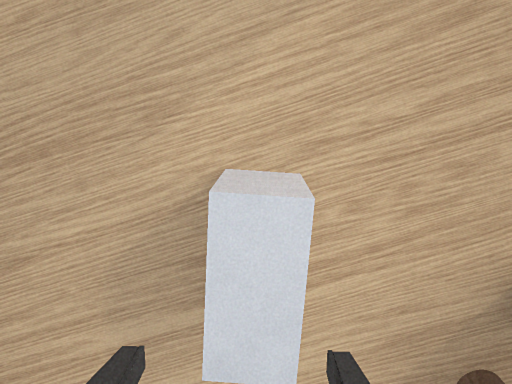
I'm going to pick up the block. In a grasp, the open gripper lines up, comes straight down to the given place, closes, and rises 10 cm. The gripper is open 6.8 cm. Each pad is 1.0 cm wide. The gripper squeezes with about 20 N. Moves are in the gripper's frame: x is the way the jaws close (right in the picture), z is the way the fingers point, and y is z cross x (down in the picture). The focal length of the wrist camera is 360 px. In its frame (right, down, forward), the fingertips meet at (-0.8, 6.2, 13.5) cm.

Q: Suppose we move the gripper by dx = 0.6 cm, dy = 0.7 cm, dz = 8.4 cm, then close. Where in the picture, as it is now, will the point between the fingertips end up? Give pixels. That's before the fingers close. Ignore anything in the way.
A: (256, 277)

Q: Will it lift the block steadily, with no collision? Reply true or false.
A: true

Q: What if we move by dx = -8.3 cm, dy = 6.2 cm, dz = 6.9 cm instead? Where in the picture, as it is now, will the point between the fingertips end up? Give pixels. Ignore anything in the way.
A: (107, 370)
